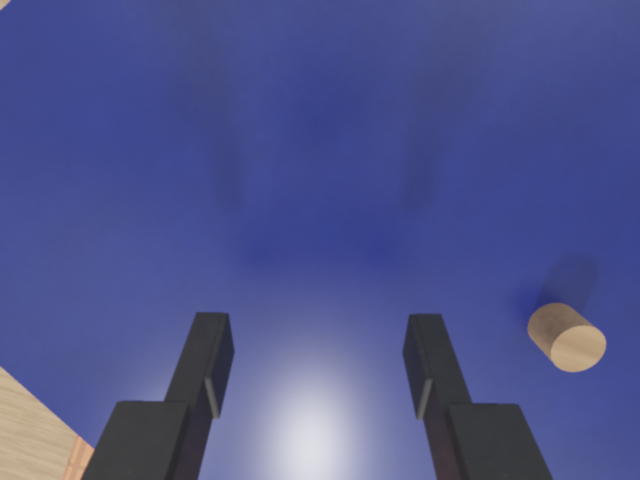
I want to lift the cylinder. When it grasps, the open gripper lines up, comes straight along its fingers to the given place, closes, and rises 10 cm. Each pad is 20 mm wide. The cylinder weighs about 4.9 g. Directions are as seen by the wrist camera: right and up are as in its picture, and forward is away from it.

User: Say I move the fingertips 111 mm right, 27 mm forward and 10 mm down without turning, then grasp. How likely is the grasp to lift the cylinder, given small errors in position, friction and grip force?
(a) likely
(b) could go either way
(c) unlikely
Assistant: a
